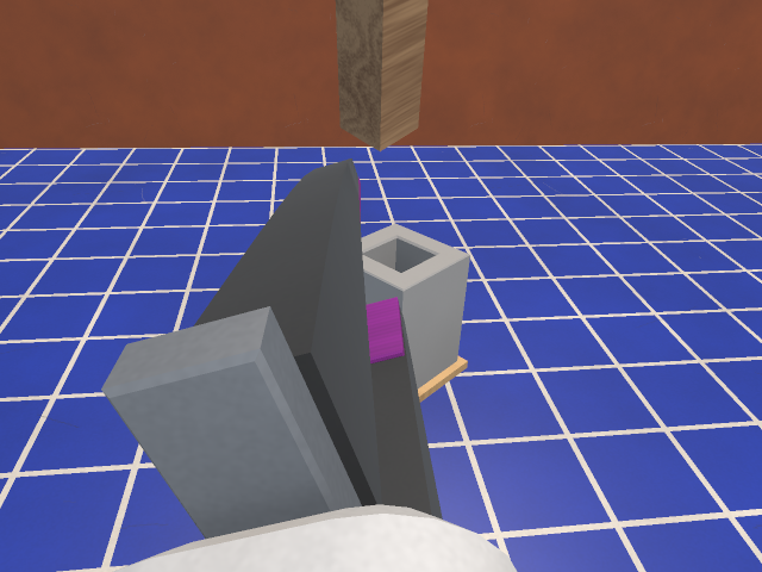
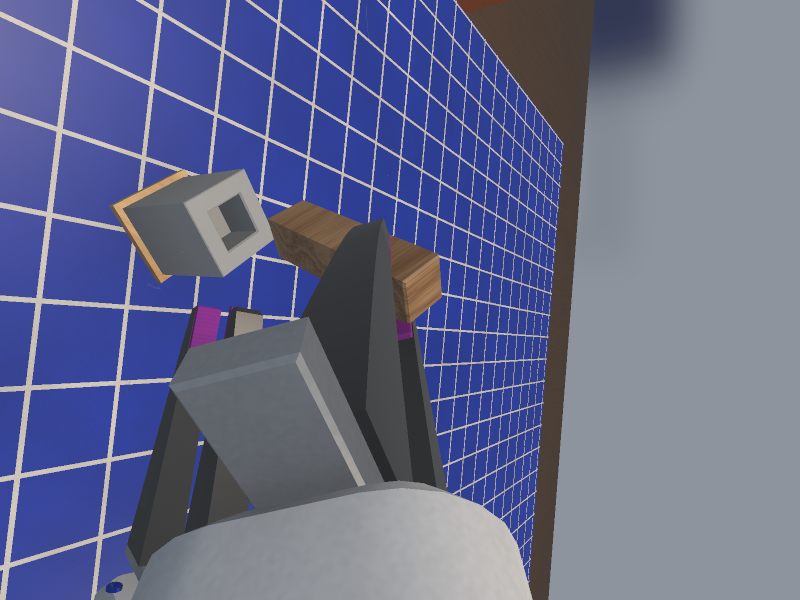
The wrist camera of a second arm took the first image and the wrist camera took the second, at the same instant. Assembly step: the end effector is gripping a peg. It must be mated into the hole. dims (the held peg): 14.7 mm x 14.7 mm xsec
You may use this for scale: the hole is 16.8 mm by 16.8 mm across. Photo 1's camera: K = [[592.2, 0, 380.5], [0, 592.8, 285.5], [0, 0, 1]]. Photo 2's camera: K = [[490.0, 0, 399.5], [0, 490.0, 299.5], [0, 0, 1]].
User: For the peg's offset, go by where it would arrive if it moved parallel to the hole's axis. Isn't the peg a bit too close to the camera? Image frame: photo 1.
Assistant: Yes
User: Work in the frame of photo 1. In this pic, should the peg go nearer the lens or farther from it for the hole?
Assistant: Farther
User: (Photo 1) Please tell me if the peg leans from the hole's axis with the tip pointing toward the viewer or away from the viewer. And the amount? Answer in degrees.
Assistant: 19° away
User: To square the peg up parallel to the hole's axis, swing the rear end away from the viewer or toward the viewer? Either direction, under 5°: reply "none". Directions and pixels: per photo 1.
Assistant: away
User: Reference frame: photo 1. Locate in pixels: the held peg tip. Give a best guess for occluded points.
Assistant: [379, 129]
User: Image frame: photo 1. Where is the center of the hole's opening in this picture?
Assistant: [398, 252]
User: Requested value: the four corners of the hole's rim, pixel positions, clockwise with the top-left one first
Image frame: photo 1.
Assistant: [360, 252], [396, 236], [436, 253], [401, 271]
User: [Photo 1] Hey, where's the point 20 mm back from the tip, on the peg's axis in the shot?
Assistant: [380, 59]
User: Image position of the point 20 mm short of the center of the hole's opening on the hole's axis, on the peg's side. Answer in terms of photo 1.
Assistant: [402, 192]
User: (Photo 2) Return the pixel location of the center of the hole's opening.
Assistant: [234, 222]
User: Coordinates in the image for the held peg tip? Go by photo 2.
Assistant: [290, 228]
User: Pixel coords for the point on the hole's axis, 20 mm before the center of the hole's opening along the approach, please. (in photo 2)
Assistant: [269, 220]
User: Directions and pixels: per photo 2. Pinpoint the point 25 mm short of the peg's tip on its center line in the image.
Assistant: [338, 250]
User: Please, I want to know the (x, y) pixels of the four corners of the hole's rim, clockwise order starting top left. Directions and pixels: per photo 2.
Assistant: [208, 212], [239, 193], [257, 230], [228, 251]
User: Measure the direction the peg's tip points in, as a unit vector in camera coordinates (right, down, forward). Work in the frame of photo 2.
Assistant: [-0.73, -0.36, 0.57]
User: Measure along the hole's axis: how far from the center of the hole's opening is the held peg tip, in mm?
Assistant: 40 mm
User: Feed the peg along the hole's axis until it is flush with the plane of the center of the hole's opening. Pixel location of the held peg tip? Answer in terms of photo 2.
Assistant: [215, 230]
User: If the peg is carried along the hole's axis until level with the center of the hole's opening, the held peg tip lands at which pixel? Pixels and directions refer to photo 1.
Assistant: [375, 261]
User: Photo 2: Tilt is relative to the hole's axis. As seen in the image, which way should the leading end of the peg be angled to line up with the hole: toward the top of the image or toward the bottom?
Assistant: bottom
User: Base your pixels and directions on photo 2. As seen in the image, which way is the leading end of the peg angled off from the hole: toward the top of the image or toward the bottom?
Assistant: top
